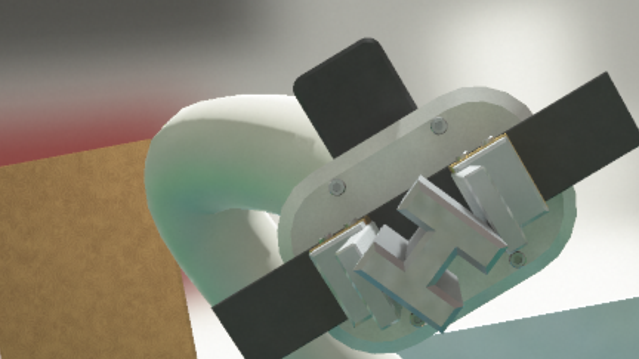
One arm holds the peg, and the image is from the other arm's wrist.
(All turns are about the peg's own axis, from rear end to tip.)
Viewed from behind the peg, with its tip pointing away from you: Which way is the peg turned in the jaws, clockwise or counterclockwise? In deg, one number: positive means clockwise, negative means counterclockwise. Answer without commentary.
23

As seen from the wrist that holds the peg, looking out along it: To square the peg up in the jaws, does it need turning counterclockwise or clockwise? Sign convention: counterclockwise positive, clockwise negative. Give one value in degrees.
23
